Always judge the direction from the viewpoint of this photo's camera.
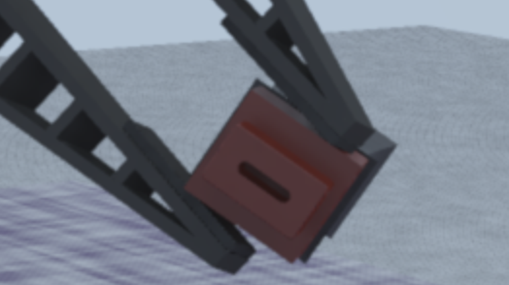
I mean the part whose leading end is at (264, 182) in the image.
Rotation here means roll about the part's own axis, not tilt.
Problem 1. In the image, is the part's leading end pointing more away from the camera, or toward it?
Toward

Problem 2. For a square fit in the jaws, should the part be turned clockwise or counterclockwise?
Clockwise
